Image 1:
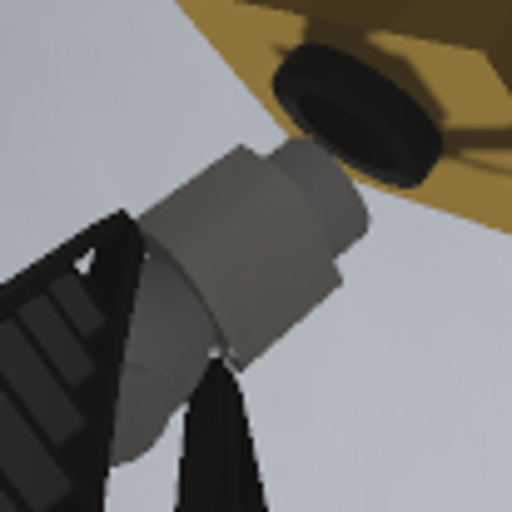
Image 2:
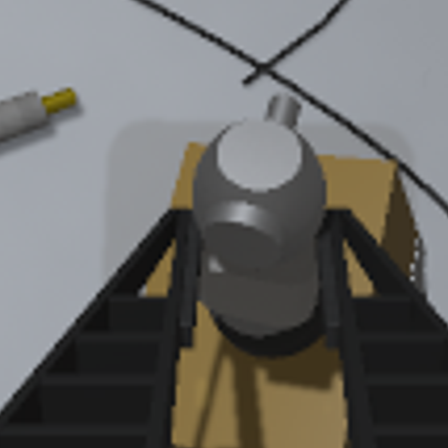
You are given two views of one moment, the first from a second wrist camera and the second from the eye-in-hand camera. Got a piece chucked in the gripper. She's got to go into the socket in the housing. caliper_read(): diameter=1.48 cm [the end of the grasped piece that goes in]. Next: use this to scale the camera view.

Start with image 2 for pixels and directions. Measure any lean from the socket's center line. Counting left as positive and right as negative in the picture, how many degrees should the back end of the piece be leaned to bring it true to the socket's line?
15°
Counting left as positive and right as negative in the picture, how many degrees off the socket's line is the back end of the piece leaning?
-15°
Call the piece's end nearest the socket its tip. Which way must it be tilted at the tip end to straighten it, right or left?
right
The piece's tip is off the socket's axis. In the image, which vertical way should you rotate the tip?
Up
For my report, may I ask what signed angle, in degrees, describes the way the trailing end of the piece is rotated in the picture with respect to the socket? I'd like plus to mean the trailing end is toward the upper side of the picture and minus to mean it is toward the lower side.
+5°
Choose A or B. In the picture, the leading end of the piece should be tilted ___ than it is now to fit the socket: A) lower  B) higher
B
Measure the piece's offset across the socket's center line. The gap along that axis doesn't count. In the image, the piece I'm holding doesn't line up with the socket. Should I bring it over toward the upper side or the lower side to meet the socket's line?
upper
